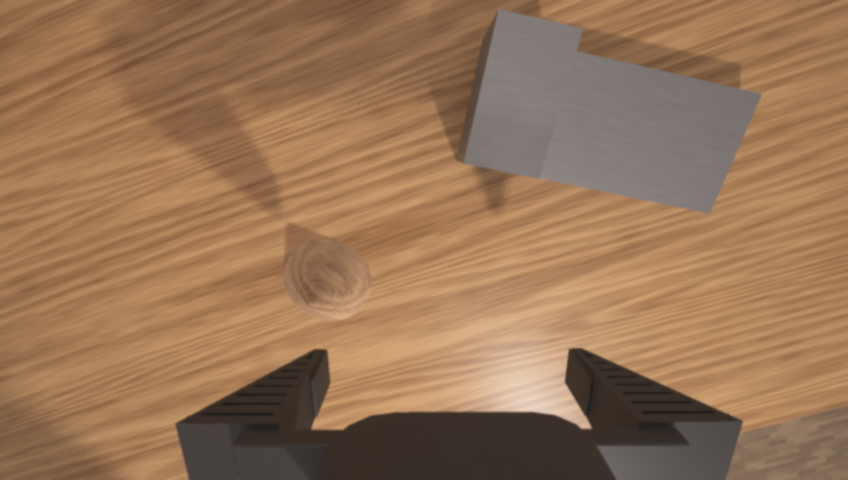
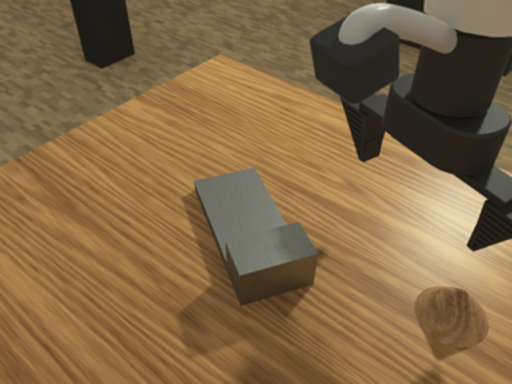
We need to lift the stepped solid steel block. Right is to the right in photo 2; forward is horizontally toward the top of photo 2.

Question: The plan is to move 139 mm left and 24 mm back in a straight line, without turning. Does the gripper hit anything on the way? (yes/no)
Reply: no
